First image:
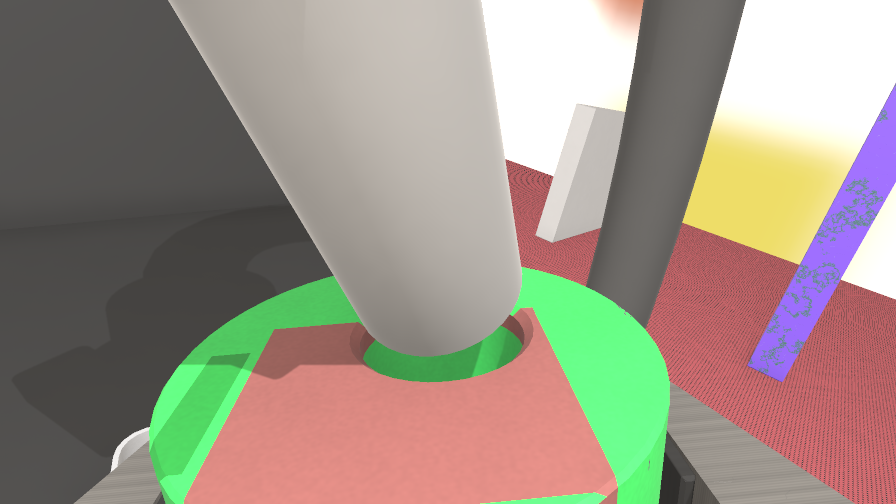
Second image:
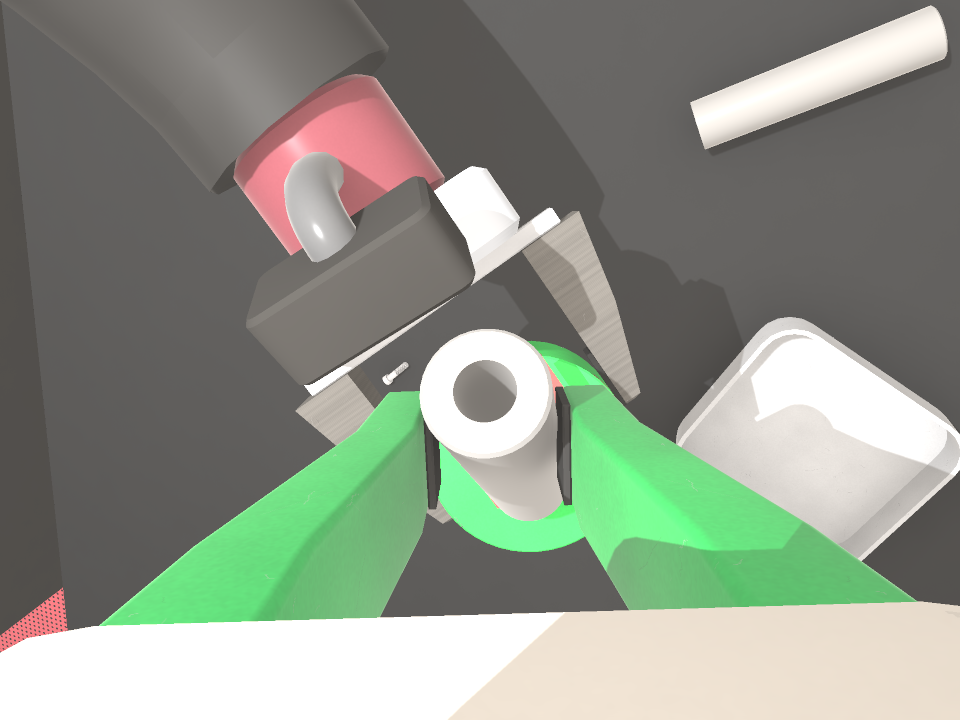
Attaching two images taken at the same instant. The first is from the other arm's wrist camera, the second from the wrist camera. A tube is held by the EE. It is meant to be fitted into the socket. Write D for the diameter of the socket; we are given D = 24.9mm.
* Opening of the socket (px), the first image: x=441, y=328
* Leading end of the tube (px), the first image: x=437, y=281
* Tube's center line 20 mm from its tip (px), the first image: x=400, y=177
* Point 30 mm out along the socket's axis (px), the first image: x=425, y=125
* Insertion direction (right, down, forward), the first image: [0.07, 0.93, 0.35]
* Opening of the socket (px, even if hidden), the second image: x=527, y=474
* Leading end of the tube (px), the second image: x=528, y=482
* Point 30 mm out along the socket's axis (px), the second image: x=532, y=508
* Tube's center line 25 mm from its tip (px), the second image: x=522, y=469
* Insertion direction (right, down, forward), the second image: [0.01, -0.19, 0.98]
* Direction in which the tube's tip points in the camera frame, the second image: [0.13, 0.30, 0.94]
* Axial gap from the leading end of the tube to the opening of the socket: 8 mm
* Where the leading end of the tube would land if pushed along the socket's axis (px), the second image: x=527, y=473
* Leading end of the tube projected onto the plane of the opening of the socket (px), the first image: x=441, y=328
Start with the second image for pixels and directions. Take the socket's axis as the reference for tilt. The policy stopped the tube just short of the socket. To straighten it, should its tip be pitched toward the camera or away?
Its tip should be pitched toward the camera.
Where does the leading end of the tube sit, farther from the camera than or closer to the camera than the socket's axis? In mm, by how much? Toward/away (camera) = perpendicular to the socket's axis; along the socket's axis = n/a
0 mm
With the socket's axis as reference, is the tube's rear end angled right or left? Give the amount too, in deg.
3 degrees left
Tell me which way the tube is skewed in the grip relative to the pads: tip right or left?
Right
